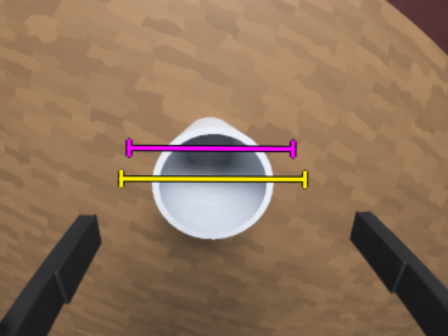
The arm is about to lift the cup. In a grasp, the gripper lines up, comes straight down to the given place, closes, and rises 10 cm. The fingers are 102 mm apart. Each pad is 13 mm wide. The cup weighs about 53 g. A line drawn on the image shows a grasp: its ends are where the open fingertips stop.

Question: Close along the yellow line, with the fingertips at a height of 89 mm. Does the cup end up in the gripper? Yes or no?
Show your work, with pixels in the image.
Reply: Open fingertips: (121, 178) and (304, 179)
Way in: clear.
The fingers overlap it by 5 mm from their tips.
Width at the pads: 63 mm
Once gripped, the pads press on it head-on.
Weight: about 53 g
Center of mass: (210, 160), 4 mm horizontally from the middle of where it's gripped
The pads can hold that.
Answer: Yes
